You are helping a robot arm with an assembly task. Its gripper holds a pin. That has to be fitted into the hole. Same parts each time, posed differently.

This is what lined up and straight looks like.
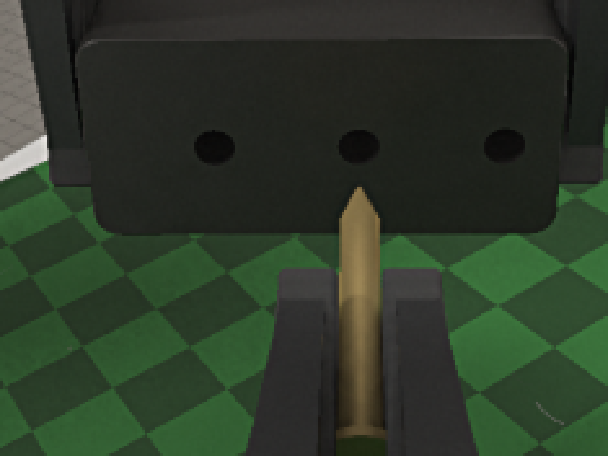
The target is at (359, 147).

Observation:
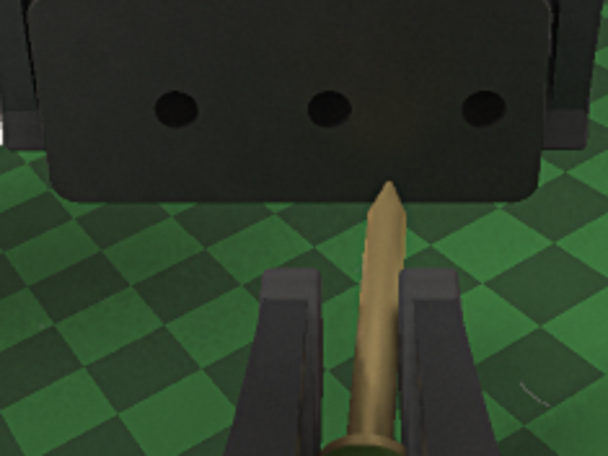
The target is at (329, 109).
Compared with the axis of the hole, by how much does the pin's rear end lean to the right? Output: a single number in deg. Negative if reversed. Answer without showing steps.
-4
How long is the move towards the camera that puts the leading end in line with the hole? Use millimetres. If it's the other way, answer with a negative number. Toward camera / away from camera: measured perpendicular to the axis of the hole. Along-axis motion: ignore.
7.1
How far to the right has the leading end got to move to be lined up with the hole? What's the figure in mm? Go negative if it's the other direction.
-6.1
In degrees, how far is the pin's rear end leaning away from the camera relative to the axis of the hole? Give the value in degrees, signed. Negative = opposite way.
2

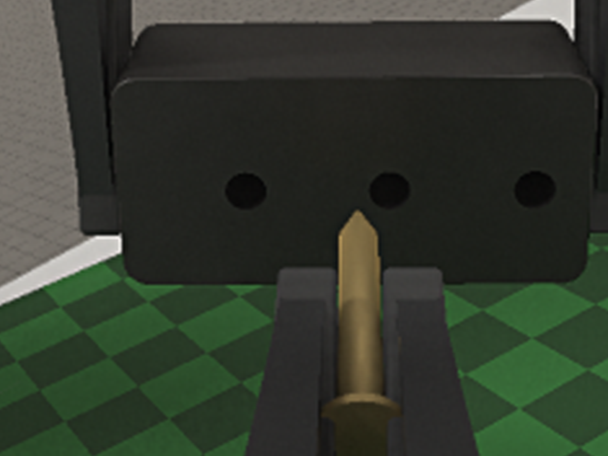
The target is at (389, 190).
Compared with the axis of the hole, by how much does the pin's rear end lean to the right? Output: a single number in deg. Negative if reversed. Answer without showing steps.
0
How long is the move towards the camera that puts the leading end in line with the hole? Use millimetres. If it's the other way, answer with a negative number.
-0.9
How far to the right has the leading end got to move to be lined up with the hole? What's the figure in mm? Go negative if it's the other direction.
3.5
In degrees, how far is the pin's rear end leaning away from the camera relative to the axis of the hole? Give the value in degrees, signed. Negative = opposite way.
0

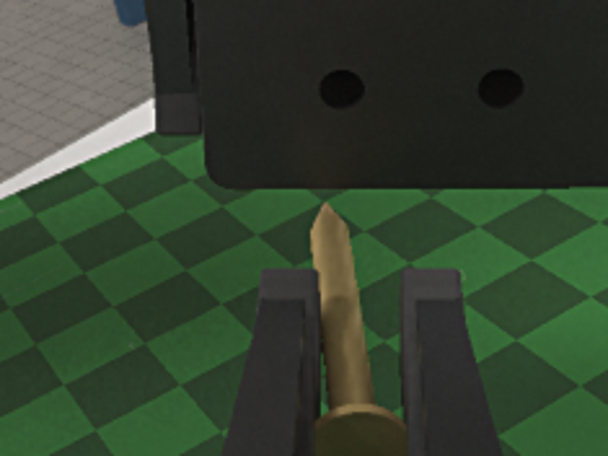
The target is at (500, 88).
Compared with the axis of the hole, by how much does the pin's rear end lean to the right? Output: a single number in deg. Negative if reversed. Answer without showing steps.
5
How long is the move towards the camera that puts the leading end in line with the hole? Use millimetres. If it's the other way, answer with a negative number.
12.2
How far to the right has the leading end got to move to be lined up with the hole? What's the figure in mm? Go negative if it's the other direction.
18.7
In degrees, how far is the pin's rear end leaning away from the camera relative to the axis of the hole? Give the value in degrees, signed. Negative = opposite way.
-3

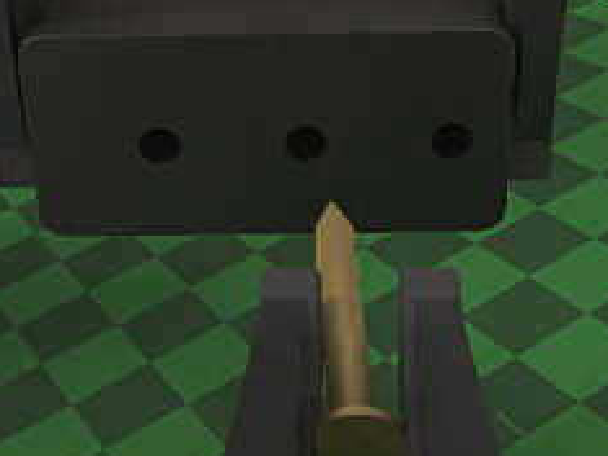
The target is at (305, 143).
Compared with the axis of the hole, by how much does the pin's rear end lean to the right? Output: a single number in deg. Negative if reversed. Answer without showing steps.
3
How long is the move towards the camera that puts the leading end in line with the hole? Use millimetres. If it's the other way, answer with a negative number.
3.0
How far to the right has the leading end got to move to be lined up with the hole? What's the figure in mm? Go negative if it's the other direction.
-2.8
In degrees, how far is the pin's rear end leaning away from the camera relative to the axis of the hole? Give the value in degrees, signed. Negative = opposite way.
-4

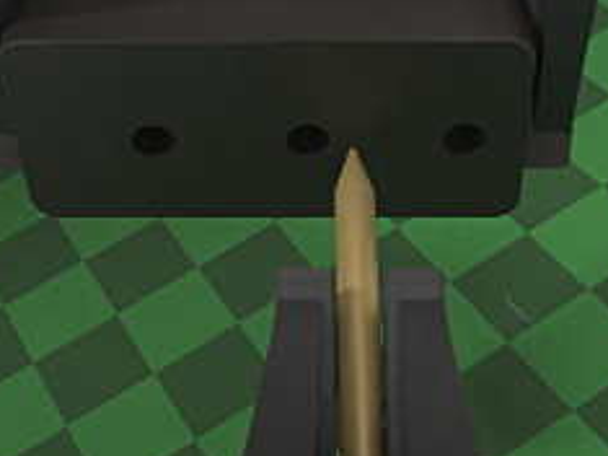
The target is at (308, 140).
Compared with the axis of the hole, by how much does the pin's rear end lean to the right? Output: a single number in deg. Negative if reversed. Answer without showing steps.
2
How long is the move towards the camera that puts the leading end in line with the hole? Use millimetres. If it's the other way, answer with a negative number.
0.5
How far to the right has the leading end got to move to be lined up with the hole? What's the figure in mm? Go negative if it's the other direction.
-4.5
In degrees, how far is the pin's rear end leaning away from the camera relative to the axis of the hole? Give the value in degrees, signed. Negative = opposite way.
2

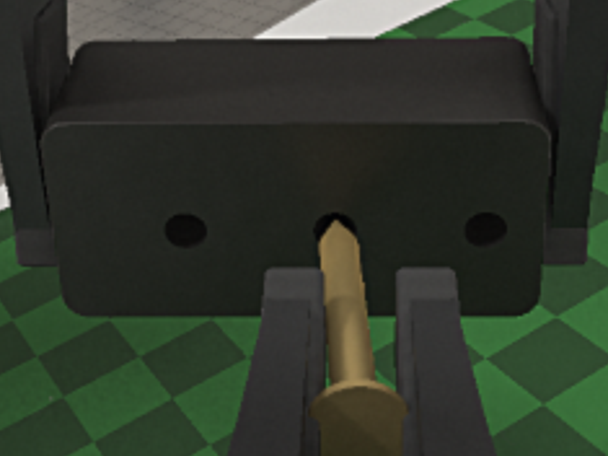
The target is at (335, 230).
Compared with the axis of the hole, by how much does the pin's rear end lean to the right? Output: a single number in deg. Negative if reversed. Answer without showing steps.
3
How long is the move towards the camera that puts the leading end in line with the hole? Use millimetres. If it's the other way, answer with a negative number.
-1.1
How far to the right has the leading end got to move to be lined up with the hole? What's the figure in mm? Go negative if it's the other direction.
-0.1
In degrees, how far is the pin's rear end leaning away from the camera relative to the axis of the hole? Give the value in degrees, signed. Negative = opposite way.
-12
